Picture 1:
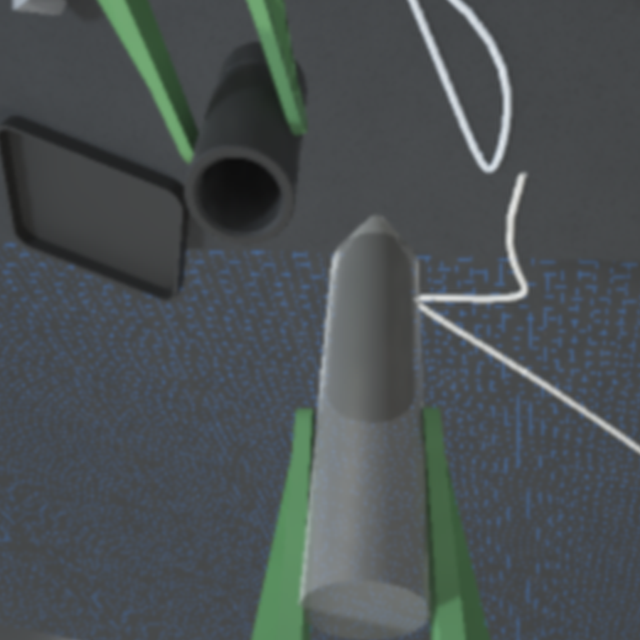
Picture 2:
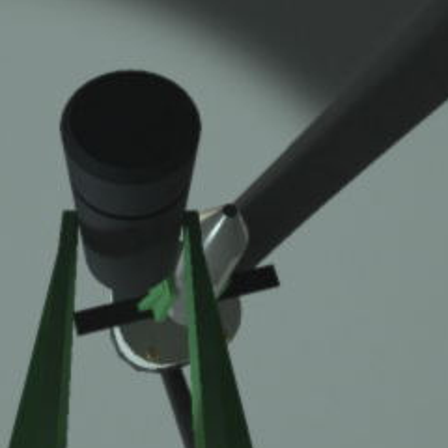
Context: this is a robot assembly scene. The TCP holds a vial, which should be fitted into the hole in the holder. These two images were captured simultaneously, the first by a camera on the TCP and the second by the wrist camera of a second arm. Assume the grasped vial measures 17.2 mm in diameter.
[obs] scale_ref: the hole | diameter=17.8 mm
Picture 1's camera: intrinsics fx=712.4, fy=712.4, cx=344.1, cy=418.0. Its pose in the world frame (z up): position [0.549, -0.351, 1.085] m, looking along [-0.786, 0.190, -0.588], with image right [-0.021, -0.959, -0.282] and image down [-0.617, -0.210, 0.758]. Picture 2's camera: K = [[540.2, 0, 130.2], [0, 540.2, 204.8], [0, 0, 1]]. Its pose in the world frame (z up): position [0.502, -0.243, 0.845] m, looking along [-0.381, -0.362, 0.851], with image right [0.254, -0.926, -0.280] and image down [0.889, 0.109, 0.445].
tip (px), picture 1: (376, 224)
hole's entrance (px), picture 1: (239, 198)
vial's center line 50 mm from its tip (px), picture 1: (370, 395)
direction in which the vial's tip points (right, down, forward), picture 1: [0.05, -0.75, 0.65]
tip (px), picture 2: (230, 210)
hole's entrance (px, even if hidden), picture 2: (130, 249)
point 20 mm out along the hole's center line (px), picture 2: (130, 276)
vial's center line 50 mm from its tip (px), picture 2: (201, 273)
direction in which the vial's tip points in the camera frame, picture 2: [0.04, -0.45, -0.89]
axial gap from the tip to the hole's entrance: 2 mm
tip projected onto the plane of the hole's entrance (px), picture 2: (231, 206)
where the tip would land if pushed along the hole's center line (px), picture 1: (376, 218)
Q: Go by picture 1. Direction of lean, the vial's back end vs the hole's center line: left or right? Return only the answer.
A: left
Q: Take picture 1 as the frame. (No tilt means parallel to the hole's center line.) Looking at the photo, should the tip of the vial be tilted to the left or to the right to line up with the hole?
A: To the left.
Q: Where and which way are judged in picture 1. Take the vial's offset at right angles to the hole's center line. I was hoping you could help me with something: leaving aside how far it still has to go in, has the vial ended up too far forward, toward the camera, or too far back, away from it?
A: back
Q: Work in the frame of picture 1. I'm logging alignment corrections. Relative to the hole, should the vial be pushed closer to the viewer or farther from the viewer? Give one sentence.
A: It should be pushed closer to the viewer.
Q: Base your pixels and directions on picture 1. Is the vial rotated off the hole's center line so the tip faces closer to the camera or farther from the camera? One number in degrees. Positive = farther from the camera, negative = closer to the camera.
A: -1.5
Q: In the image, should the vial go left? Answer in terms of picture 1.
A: Yes
